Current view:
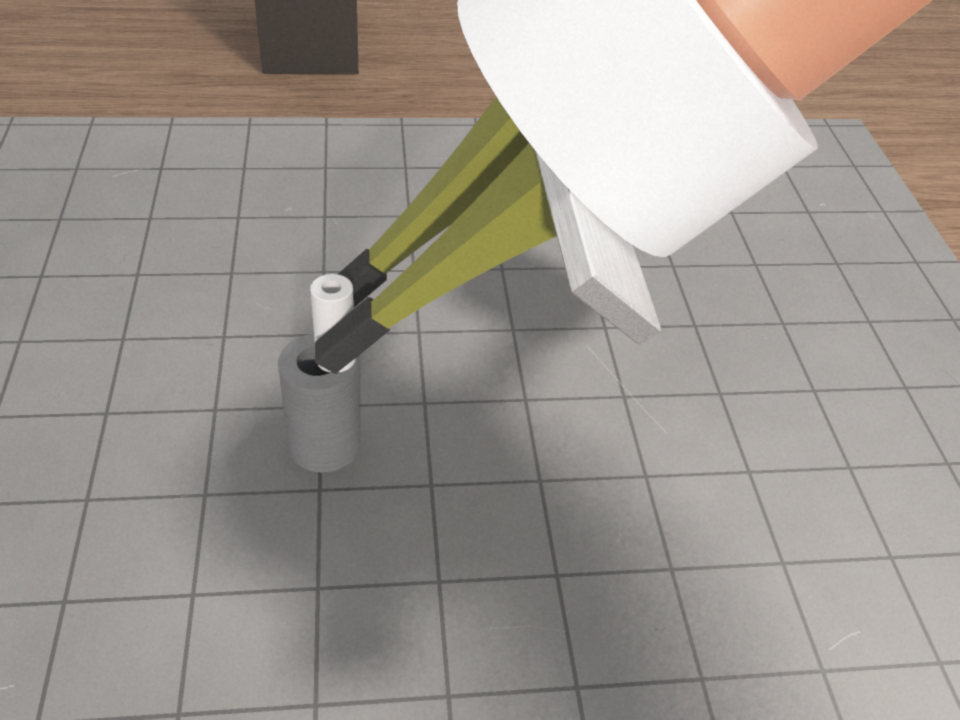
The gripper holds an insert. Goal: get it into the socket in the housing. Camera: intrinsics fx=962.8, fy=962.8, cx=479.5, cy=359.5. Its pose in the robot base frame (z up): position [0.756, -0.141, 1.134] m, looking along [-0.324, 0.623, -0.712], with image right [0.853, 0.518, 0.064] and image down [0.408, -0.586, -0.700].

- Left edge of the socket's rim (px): (296, 362)
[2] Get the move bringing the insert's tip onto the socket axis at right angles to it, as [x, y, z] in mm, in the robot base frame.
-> [-3.7, -3.6, 0.0]
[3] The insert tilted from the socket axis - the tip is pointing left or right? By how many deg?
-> 0.0°
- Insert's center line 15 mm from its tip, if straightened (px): (333, 320)
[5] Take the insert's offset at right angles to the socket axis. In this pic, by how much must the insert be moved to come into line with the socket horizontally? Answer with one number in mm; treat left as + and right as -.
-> +5.2 mm
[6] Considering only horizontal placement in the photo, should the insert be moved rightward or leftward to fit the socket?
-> It should be moved leftward.
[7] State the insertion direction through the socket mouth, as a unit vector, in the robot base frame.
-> [0.00, 0.00, -1.00]
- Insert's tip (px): (335, 358)
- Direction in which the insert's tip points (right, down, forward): [-0.06, 0.70, 0.71]
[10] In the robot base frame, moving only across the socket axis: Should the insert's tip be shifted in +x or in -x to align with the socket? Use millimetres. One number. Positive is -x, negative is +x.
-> 3.7
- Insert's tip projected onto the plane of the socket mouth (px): (335, 358)
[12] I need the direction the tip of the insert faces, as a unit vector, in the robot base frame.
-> [0.00, 0.00, -1.00]
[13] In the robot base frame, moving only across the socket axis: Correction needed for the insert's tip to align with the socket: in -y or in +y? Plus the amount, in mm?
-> -y, 3.6 mm
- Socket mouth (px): (317, 360)
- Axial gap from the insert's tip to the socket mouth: 0.1 mm
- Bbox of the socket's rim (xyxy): [296, 345, 339, 376]
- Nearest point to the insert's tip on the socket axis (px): (317, 360)
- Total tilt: 0.0°
